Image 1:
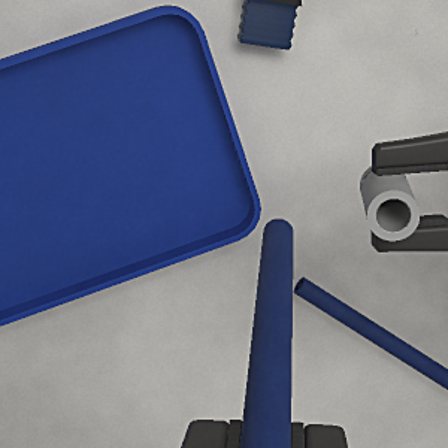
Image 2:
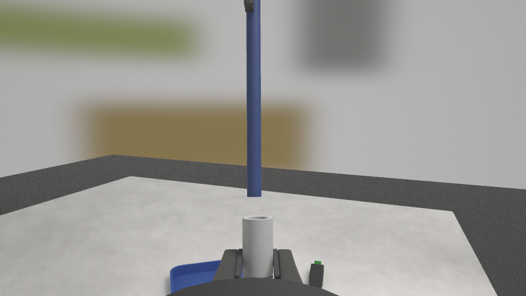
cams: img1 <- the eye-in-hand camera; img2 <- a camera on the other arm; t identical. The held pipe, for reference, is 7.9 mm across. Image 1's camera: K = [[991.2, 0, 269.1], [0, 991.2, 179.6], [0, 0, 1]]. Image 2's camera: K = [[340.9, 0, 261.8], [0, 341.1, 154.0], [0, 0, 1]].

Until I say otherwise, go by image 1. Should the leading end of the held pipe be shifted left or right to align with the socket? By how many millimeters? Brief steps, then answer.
Tip at (278, 233), socket at (393, 215)
Gap along the axis ≈ 6.9 mm
Pushed straight in, it lands at (278, 225)
Its miss has a component of 114.8 px left
Scale that way ≈ 3.77 px/mm
Offset = 114.8 / 3.77 = 30.5 mm
Answer: Right, 30.5 mm
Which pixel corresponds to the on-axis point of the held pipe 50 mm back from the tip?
(273, 305)
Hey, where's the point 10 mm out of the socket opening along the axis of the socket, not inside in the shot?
(397, 227)
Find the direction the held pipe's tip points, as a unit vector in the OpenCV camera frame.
[0.03, -0.25, 0.97]
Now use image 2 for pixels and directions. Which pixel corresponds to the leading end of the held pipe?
(254, 196)
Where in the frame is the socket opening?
(257, 217)
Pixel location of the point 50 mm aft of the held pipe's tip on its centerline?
(253, 105)
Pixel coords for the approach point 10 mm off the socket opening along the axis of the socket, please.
(257, 195)
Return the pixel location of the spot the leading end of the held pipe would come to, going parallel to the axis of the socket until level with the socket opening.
(254, 209)
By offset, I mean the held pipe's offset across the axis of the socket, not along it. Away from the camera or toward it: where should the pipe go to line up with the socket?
Toward it
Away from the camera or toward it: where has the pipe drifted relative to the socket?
Away from it
